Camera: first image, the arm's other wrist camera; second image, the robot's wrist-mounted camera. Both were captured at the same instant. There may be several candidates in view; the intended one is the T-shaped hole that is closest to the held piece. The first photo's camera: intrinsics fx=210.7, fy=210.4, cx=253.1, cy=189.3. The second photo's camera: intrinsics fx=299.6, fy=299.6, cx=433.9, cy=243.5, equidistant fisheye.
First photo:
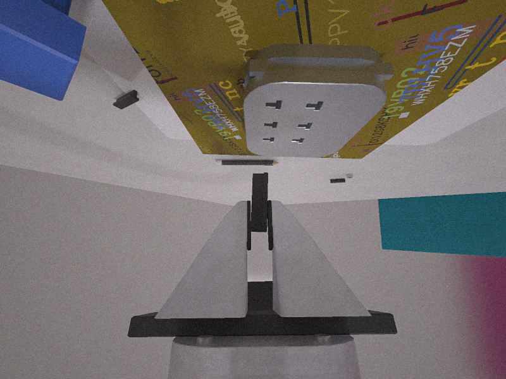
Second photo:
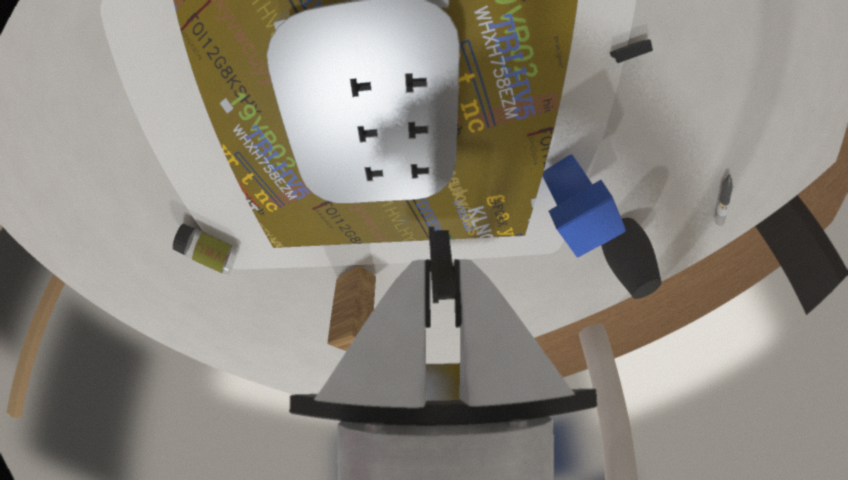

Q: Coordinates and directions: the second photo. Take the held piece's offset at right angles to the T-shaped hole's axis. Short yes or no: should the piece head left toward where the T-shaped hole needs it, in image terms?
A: Yes

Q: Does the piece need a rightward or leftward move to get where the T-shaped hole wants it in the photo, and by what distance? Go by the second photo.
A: Leftward, 6 mm
